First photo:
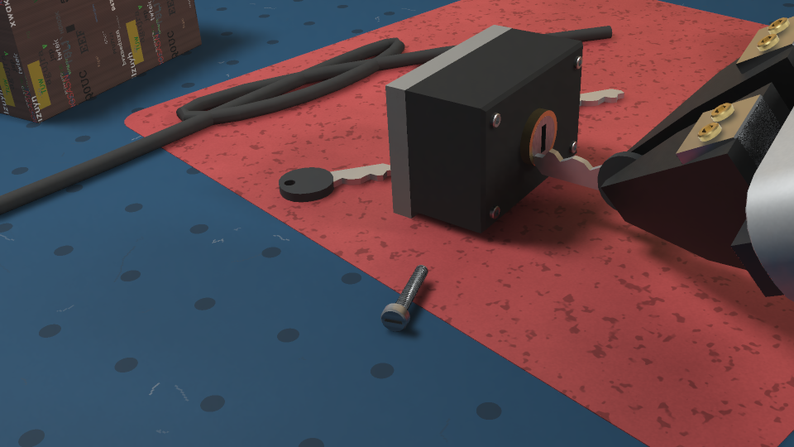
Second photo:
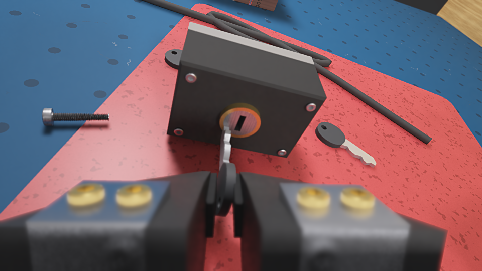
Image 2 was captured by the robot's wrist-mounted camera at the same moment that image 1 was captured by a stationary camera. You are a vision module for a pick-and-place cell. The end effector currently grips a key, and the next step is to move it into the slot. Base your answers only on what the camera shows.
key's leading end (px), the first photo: (535, 158)
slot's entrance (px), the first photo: (543, 138)
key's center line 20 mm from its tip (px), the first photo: (593, 173)
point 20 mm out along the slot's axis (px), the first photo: (600, 153)
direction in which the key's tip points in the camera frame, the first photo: [-0.80, -0.28, 0.53]
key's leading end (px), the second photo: (225, 128)
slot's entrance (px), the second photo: (240, 123)
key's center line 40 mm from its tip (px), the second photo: (223, 208)
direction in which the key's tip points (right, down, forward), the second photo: [-0.02, -0.71, 0.71]
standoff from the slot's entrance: 0.3 mm
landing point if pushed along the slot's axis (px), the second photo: (225, 128)
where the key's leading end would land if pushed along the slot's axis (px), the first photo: (534, 158)
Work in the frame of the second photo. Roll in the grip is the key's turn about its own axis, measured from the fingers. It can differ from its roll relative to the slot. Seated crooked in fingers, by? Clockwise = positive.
+14°
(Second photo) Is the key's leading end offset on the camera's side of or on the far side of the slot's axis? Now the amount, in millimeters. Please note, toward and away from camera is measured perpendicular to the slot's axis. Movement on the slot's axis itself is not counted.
far side, 3.0 mm
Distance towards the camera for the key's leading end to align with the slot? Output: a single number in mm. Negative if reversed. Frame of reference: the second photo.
3.0
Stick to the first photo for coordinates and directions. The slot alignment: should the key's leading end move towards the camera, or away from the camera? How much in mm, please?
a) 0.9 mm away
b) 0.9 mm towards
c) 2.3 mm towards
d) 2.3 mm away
d
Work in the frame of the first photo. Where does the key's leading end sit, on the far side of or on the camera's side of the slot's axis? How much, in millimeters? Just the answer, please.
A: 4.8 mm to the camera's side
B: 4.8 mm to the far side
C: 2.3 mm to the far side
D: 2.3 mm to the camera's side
D
